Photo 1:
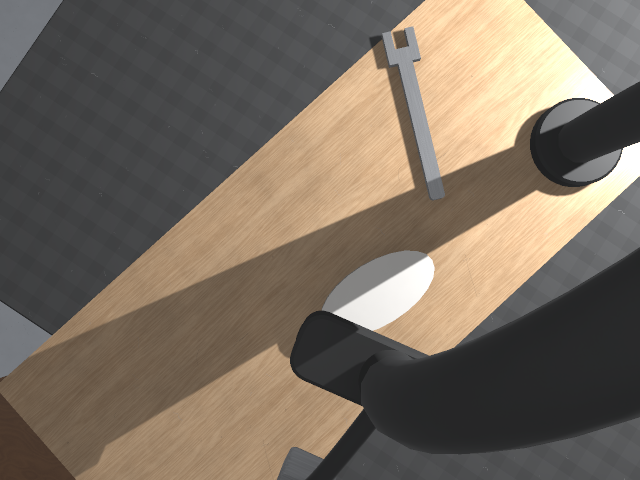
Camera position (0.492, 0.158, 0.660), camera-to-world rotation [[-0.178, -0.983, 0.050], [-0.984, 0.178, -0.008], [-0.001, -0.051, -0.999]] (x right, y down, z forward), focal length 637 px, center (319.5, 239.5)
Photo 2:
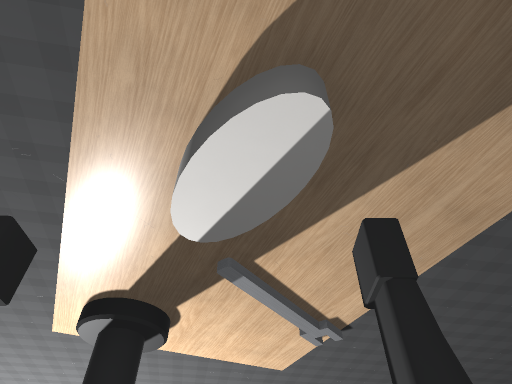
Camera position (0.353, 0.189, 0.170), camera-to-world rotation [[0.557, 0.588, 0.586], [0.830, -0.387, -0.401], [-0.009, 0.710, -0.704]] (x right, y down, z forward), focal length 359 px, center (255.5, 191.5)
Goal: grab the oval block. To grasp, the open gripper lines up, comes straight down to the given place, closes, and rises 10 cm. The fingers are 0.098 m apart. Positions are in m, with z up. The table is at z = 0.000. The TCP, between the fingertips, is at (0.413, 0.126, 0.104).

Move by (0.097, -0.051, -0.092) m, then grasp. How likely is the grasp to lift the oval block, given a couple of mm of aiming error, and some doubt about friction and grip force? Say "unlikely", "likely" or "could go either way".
unlikely
